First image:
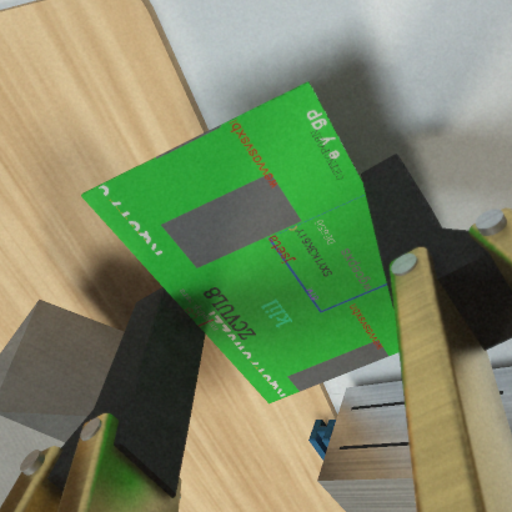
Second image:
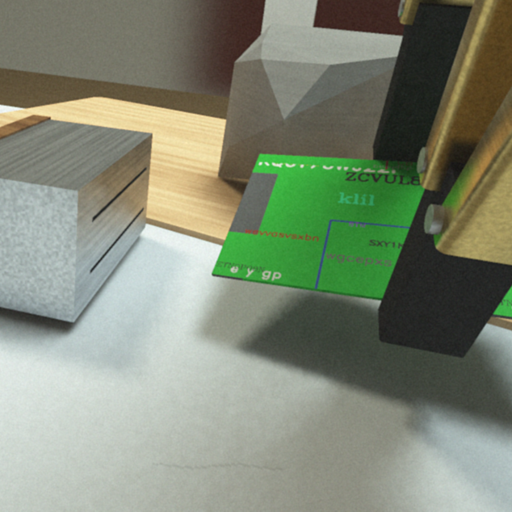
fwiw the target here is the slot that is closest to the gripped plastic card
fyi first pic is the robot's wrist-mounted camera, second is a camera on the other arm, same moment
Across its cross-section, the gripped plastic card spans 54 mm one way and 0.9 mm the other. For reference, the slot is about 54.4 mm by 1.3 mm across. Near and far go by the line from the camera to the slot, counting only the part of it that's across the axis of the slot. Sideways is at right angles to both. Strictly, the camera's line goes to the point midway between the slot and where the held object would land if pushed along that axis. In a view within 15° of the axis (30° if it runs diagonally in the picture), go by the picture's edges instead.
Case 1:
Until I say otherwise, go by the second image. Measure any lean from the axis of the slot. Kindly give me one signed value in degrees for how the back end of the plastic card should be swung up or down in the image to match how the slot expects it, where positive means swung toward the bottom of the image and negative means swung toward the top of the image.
+4°
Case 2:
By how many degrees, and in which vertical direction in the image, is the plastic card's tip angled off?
4° down
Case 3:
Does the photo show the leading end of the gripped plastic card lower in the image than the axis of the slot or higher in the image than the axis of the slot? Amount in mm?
0.0 mm
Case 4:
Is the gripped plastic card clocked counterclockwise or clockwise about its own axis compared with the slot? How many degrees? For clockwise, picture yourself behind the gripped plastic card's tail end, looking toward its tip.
23° counterclockwise
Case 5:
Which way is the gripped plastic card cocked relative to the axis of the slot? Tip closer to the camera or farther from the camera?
Farther
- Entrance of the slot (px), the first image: [412, 443]
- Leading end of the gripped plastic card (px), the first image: [354, 369]
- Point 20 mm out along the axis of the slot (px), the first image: [380, 402]
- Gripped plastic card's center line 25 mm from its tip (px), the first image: [316, 316]
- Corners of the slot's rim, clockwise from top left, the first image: [342, 446], [495, 436], [495, 440], [341, 449]
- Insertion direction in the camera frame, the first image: [0.54, 0.74, 0.40]
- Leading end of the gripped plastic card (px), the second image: [238, 208]
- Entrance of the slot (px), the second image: [123, 190]
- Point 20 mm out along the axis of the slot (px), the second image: [187, 200]
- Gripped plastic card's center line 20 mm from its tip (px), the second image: [307, 214]
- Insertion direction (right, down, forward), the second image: [-0.97, -0.16, 0.20]
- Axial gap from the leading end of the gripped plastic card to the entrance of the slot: 35.2 mm
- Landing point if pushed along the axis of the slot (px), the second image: [123, 190]
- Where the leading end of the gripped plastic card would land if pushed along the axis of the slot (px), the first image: [413, 443]
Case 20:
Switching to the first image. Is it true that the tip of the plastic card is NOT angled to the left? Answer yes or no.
no
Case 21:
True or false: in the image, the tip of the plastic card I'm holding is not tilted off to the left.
False
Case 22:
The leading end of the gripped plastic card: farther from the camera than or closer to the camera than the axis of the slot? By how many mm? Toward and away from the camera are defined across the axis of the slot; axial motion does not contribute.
0.2 mm closer
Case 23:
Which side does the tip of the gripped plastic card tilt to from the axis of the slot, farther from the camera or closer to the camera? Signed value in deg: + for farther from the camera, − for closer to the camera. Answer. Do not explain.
12
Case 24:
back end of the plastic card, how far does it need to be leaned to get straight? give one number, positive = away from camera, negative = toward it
+12°
